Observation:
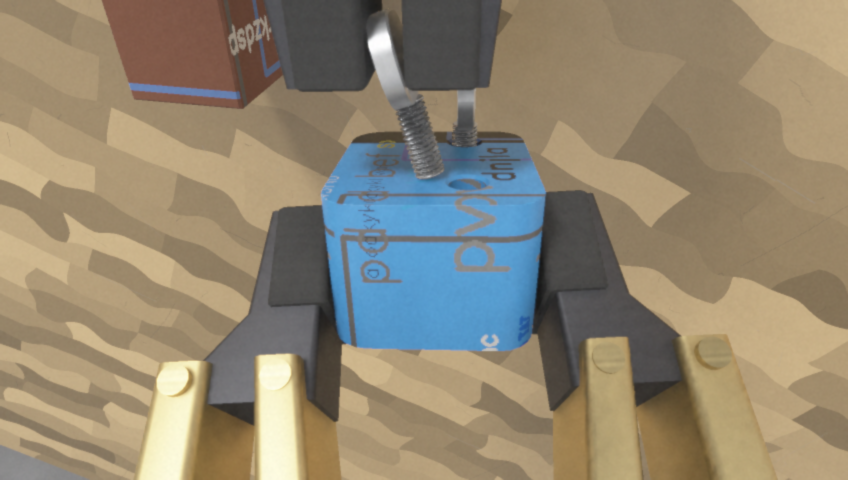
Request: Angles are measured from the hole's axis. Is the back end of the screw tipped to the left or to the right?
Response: left

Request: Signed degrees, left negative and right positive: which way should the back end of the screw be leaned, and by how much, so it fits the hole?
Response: +16°

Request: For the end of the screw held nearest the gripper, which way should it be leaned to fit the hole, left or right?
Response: right

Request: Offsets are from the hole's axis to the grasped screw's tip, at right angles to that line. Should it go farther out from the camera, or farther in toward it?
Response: Farther in toward the camera, 2.0 mm.

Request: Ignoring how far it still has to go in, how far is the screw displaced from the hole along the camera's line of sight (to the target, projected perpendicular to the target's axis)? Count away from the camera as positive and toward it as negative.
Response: +2.0 mm

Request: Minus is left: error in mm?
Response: -5.9 mm

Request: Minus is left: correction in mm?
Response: 5.9 mm
